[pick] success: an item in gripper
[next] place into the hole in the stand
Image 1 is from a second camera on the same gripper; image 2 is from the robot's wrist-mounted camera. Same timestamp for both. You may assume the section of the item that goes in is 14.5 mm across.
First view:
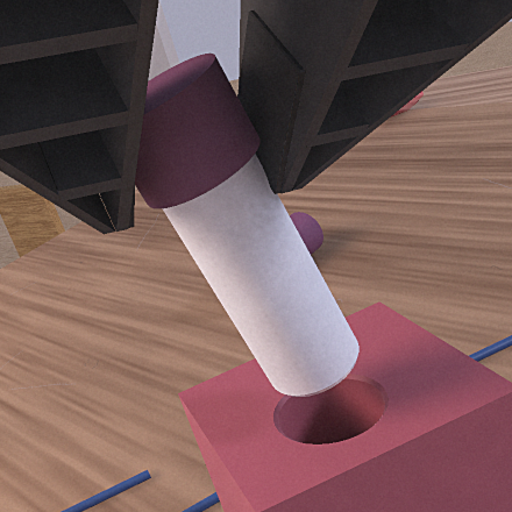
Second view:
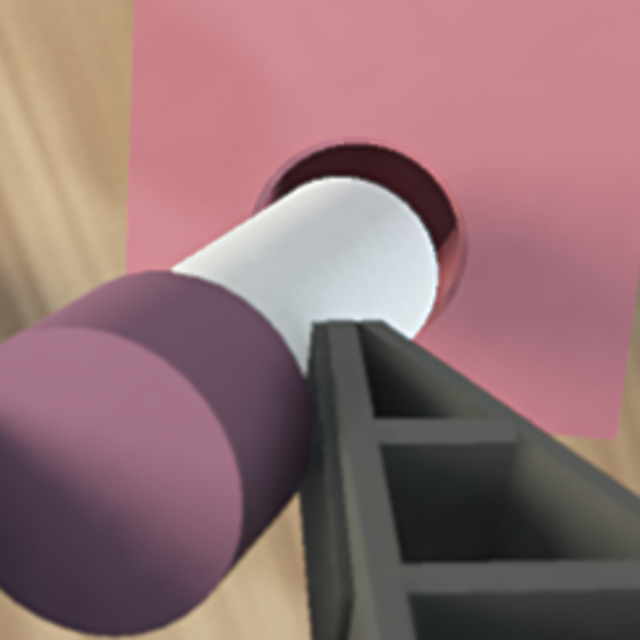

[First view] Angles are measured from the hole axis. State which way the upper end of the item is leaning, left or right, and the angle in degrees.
Left, 11 degrees
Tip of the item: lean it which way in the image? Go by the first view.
Left
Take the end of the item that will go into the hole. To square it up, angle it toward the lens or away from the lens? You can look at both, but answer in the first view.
Toward the lens
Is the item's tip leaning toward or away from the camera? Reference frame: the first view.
It's leaning away from the camera.
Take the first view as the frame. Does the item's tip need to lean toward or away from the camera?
It needs to lean toward the camera.
